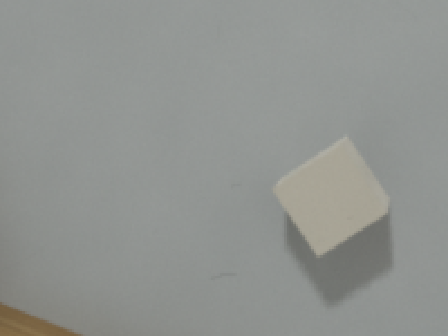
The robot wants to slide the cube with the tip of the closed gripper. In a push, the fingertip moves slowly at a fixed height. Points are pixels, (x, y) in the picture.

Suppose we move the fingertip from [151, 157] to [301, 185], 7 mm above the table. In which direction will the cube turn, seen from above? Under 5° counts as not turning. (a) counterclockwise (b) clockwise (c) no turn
c
